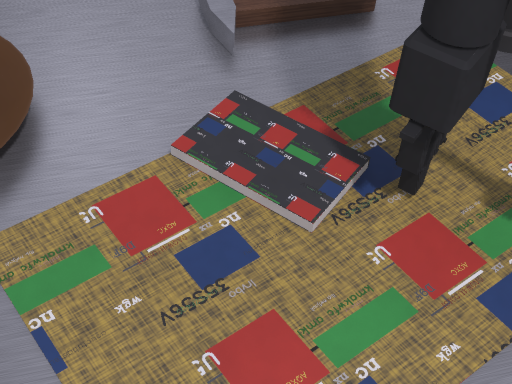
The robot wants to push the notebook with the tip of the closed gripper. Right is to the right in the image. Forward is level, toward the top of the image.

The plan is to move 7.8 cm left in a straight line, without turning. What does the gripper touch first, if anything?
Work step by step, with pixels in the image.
Path of the gripper's tip: (410, 185) to (312, 181)
Height above the table: 0.8 cm to 0.8 cm
After 4.0 cm, a finger hits the notebook at (354, 175).
Answer: The notebook
